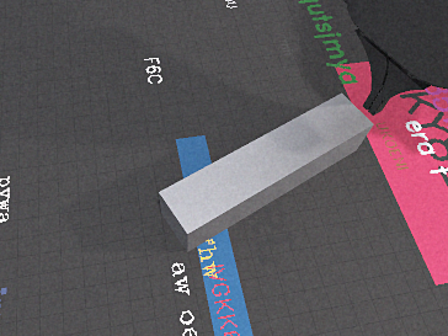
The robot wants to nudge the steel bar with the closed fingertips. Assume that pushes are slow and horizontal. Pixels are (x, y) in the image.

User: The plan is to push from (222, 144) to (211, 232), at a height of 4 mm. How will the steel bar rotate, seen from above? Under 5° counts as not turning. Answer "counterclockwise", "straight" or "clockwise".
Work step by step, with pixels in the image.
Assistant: In the image, it goes mostly down.
The center of mass is at (268, 169). Projected to the push's height, it's at (265, 177).
The push's line passes left of the center of mass.
Pushing down, left of the center of mass, turns it counterclockwise.
Answer: counterclockwise
